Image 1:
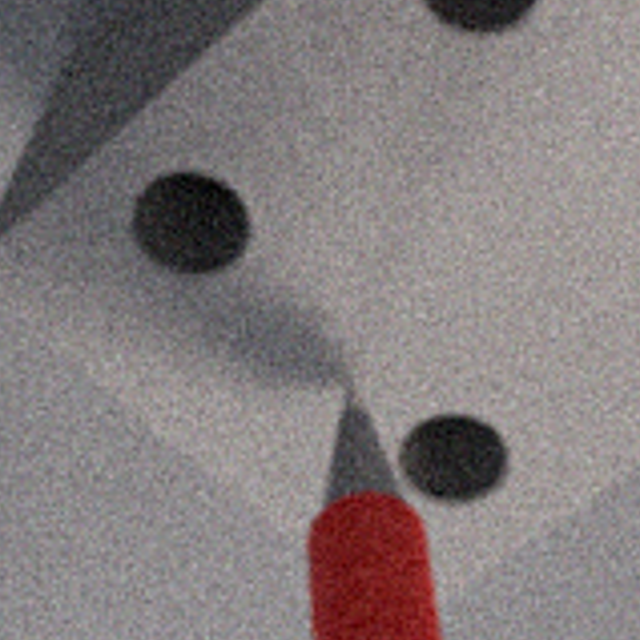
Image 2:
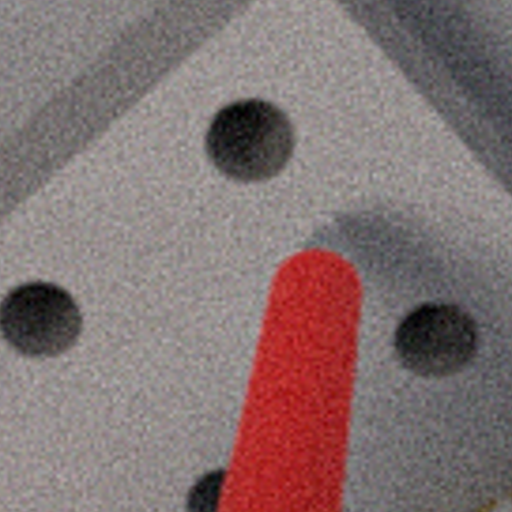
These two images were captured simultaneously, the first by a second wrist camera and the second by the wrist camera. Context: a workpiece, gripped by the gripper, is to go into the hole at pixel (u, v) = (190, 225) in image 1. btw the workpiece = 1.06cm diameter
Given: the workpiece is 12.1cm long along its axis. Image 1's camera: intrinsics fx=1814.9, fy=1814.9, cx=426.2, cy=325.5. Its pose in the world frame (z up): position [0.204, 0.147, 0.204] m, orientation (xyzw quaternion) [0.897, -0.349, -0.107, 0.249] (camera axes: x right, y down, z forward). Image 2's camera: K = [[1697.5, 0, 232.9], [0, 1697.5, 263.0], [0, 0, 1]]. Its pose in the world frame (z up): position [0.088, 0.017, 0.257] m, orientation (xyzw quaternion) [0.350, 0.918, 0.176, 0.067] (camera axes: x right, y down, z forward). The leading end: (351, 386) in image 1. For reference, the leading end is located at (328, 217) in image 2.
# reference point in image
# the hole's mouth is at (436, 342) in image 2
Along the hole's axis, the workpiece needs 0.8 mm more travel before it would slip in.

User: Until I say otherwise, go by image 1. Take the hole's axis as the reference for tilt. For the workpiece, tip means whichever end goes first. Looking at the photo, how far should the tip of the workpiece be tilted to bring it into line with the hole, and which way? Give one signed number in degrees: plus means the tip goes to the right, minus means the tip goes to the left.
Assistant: 6°
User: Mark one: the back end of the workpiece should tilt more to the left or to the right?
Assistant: left
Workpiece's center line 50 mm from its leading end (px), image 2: (300, 389)
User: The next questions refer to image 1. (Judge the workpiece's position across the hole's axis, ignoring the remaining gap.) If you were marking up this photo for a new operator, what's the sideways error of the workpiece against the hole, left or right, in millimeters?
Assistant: Right, 18.0 mm
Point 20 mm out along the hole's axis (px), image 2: (454, 411)
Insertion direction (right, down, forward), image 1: [0.02, -0.52, 0.85]
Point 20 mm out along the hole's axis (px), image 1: (159, 337)
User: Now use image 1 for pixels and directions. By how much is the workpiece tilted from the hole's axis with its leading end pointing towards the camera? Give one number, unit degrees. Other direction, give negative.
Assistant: -1
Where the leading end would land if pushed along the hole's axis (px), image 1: (351, 382)
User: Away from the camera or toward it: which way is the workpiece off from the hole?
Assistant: away
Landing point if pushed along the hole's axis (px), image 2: (328, 215)
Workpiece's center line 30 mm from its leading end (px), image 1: (370, 578)
